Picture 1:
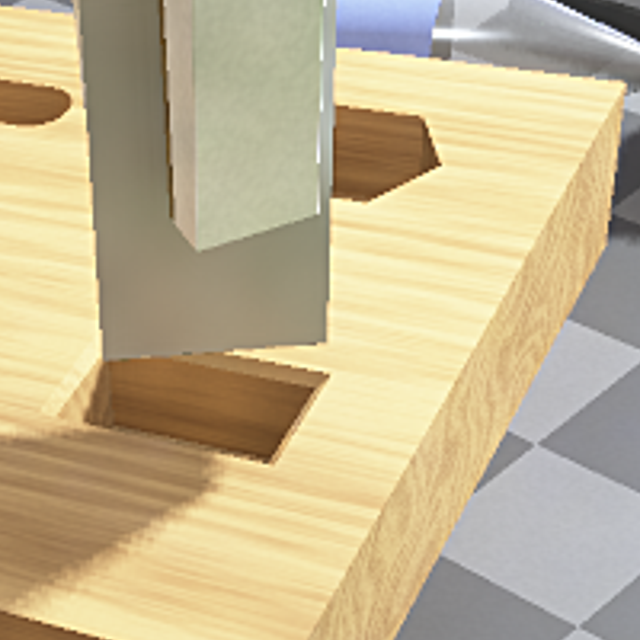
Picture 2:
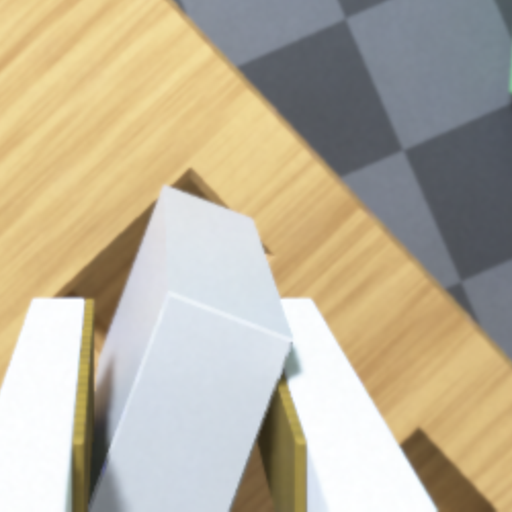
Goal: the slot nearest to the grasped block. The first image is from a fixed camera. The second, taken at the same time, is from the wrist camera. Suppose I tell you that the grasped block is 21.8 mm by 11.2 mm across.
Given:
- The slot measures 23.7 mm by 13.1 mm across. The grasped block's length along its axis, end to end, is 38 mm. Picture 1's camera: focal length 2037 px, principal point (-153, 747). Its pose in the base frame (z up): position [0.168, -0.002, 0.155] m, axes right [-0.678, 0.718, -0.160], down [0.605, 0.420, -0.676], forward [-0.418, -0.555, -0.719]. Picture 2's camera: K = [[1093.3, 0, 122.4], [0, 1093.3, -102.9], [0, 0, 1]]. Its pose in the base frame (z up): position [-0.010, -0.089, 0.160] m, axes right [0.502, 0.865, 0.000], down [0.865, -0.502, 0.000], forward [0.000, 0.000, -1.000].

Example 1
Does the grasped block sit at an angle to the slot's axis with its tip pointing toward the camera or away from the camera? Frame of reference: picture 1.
toward

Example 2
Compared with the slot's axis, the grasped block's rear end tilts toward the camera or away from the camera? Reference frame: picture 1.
away

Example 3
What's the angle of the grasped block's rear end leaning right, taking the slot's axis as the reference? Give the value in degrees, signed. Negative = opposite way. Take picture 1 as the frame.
1

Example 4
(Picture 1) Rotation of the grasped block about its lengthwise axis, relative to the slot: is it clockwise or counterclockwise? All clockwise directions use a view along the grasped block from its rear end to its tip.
counterclockwise

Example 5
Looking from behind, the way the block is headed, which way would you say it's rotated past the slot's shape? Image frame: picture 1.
Counterclockwise.

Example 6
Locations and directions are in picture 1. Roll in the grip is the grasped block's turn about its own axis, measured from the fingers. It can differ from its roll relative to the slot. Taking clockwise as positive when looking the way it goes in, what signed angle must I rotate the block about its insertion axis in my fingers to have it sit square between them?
-21°

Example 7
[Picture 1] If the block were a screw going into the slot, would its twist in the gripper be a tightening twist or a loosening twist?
It would be a tightening twist of 21 degrees.

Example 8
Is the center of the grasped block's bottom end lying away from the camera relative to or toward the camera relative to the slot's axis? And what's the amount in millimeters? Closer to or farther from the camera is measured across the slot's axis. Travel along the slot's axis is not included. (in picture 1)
toward, 0.8 mm
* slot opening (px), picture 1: (183, 393)
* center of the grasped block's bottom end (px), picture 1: (211, 322)
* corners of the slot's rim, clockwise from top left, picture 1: (106, 336), (316, 378), (267, 455), (53, 408)
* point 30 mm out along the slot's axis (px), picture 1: (170, 136)
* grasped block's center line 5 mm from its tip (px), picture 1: (210, 279)
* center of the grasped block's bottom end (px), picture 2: (175, 288)
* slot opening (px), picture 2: (157, 282)
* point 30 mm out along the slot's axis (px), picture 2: (166, 389)
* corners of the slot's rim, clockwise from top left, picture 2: (53, 309), (190, 180), (261, 255), (124, 384)
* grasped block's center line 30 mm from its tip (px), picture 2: (182, 397)
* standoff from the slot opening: 9.2 mm
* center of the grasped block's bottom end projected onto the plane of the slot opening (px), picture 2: (172, 262)
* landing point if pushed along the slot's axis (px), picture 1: (213, 396)
